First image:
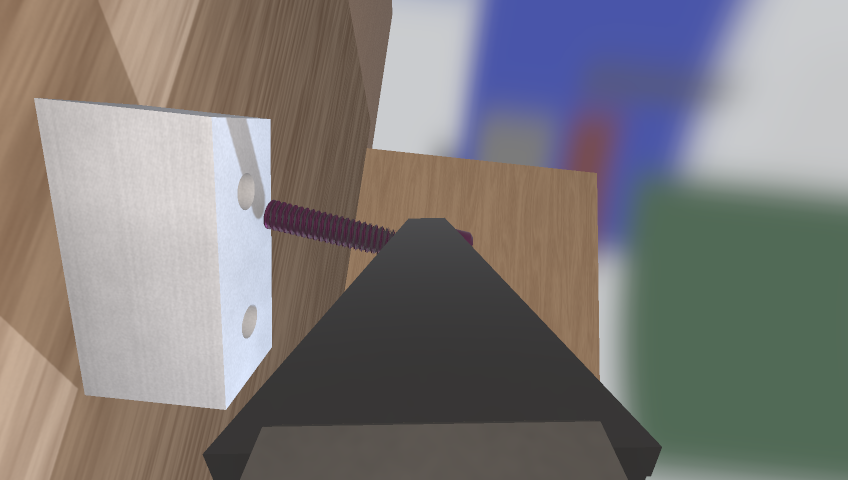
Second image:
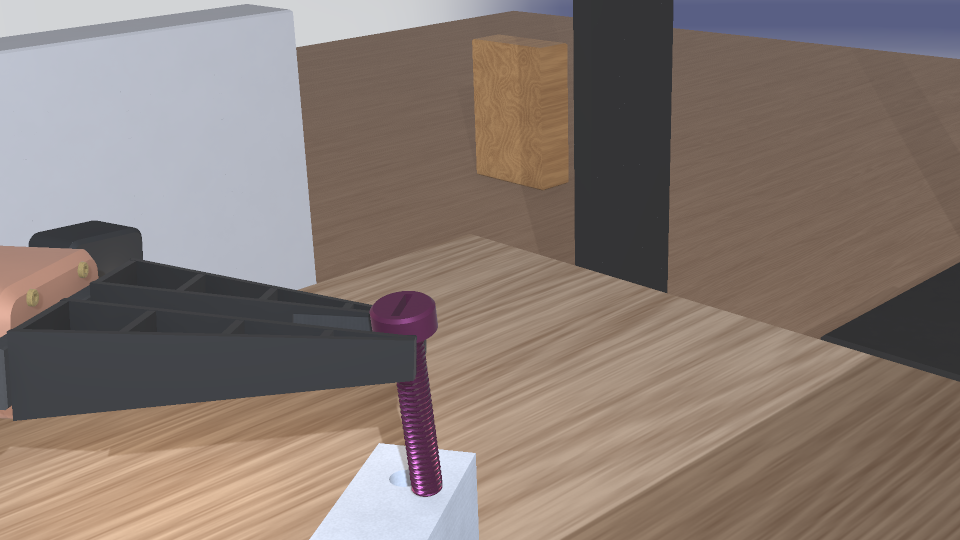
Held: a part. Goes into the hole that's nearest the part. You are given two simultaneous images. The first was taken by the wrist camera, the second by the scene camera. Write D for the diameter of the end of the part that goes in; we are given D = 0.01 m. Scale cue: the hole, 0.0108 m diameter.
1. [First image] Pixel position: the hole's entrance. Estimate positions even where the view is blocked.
(246, 191)
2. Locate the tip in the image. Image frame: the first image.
(269, 213)
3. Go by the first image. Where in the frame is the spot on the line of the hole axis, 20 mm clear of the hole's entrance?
(315, 199)
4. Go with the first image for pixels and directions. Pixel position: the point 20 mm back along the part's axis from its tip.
(330, 228)
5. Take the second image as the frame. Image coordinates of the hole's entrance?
(406, 478)
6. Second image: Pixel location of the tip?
(427, 487)
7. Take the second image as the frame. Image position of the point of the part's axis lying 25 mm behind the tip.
(418, 420)
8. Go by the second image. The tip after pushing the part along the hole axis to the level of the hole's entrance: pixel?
(427, 495)
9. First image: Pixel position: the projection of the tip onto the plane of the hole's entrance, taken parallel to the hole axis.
(261, 213)
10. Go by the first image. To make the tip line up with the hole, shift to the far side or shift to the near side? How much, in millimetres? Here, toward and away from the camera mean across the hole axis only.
Near side, 12 mm
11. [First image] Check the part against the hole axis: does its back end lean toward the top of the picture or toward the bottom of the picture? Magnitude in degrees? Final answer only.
Down, 8°
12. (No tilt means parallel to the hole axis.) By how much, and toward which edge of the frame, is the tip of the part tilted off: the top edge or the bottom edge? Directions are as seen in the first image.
8° toward the top edge
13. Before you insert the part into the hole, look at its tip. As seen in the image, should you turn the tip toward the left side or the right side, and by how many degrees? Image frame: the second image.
The left side, 4 degrees
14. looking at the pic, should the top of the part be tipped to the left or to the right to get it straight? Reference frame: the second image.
right
